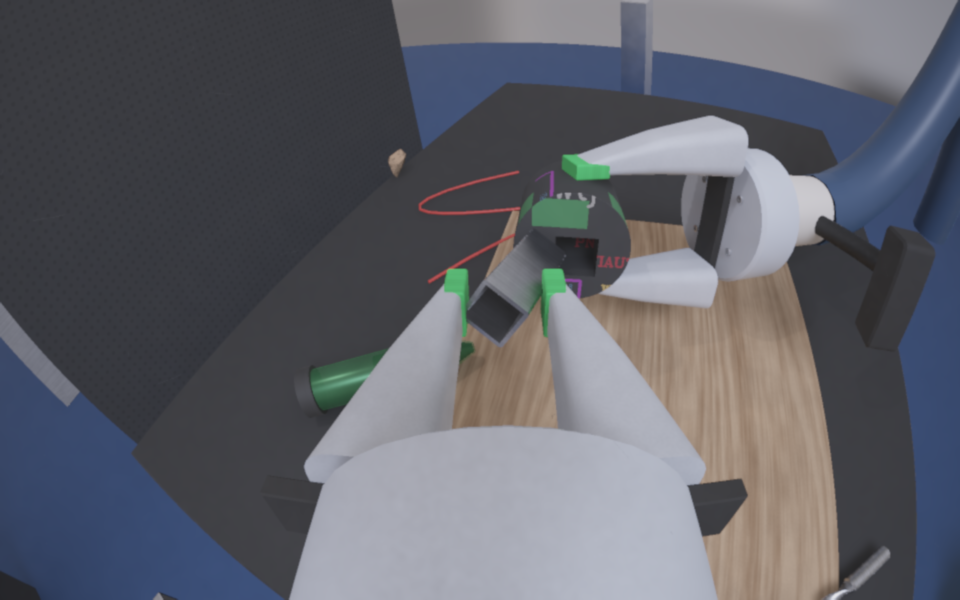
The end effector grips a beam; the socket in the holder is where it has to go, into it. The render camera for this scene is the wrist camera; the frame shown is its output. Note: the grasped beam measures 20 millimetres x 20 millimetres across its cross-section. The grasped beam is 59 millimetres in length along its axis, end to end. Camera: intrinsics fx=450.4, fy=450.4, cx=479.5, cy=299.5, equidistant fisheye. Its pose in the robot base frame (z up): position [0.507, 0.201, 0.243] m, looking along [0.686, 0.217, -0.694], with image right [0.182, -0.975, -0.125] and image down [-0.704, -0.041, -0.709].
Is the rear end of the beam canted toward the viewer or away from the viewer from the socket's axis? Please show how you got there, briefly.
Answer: Tip at (538, 255)
50 mm back along its center line: (501, 303)
If it were straight, that would be at (532, 317)
The difference has a component of 10.9 px toward the viewer
At about 2.21 px/mm, that's 10.9 / 2.21 = 4.9 mm
Its rear end leans asin(4.9 / 50) = 6° that way, so its tip points away from the viewer
Answer: toward

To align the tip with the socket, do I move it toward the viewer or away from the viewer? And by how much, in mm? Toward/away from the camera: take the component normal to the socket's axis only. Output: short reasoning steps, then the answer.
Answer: Tip at (538, 255), socket at (575, 256)
Gap along the axis ≈ 3.1 mm
Pushed straight in, it lands at (538, 252)
Its miss has a component of 3.6 px toward the viewer
Scale that way ≈ 1.88 px/mm
Offset = 3.6 / 1.88 = 1.9 mm
Answer: away, 1.9 mm

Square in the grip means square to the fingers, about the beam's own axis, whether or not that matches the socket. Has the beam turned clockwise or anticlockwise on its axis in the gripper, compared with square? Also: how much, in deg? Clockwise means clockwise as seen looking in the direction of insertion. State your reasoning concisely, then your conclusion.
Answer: Across its tip, its midline runs from (521, 242) to (555, 268)
Square in the fingers, that would run from (518, 253) to (559, 258)
So it's rolled about 33° clockwise
Answer: clockwise, 33°

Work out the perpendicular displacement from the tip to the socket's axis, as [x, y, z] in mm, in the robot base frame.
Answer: [0.5, -17.6, -2.2]

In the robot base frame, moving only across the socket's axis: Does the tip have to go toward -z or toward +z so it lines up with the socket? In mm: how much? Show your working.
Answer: Move to the right ≈ 17.7 mm, along [0.05, -1.00, -0.02]
Move away from the viewer ≈ 1.9 mm, along [-0.21, 0.01, -0.98]
z: 17.7 × -0.02 + 1.9 × -0.98 = -2.2 mm
Answer: -z, 2.2 mm

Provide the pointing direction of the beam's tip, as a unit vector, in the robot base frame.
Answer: [0.94, -0.18, -0.30]

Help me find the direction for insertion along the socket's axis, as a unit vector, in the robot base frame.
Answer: [0.98, 0.05, -0.21]

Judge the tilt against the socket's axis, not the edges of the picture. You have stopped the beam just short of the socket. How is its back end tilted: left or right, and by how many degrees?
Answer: Left, 13°

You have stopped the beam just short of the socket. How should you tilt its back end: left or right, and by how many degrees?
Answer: Right, 13°

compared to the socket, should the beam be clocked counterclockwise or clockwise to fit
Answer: counterclockwise

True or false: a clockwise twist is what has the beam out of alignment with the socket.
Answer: True

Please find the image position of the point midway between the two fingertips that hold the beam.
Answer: (504, 290)

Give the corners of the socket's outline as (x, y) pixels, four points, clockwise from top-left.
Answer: (555, 236), (599, 239), (594, 276), (553, 274)

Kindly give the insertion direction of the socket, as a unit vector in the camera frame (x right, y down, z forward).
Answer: [0.15, -0.54, 0.83]

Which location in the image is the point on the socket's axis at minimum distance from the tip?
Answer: (576, 260)
